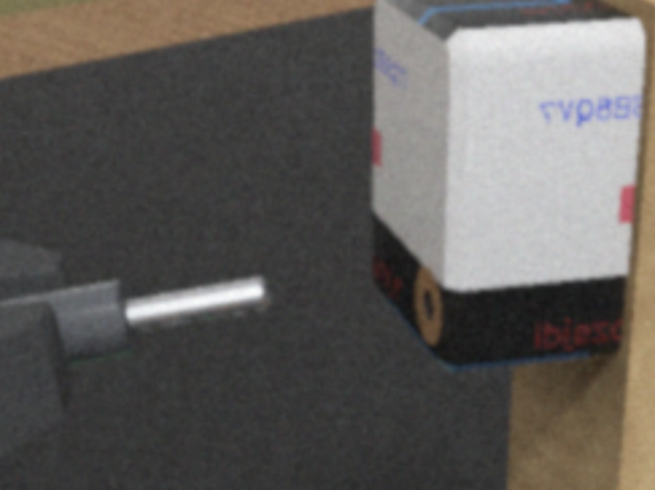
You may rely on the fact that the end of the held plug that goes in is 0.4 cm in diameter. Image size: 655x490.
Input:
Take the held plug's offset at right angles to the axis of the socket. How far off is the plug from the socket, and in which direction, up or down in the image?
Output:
3.5 mm up
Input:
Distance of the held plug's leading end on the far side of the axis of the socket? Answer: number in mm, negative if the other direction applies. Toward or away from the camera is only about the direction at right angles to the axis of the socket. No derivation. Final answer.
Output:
-1.7
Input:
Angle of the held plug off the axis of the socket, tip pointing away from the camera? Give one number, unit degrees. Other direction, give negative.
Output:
-16.8
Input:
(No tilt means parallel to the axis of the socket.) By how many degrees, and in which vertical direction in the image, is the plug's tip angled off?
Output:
4.3° up
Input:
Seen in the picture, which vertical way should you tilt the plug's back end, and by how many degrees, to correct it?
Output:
Up, 4.3°
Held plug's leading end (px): [267, 292]
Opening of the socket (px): [428, 305]
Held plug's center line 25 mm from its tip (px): [71, 327]
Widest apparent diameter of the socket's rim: 35 px
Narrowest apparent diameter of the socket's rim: 10 px
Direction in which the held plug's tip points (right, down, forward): [0.98, -0.16, -0.08]
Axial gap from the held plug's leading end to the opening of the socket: 21.1 mm
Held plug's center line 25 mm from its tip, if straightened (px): [66, 312]
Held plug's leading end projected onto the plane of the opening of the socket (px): [429, 277]
